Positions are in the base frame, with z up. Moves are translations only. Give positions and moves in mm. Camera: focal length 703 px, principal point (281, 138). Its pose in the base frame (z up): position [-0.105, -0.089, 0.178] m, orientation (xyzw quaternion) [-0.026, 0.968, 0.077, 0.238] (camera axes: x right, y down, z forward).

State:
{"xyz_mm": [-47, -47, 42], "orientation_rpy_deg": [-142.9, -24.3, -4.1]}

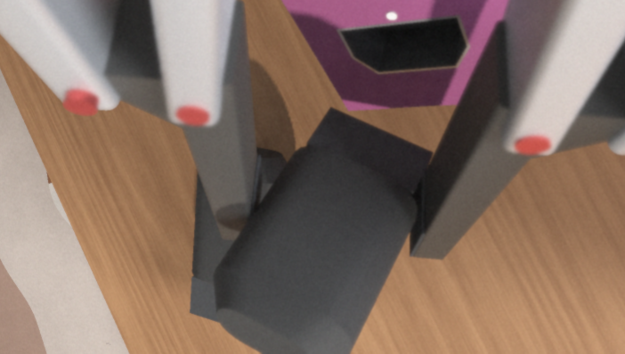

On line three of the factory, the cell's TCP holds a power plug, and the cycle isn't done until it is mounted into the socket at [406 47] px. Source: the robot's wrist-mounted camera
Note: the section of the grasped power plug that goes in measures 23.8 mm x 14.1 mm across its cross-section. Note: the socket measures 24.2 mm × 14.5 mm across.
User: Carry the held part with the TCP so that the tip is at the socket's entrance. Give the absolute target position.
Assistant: [-54, -69, 44]
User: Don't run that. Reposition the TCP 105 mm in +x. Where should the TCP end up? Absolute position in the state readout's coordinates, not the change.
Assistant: [58, -47, 42]
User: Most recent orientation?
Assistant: [-142.9, -24.3, -4.1]
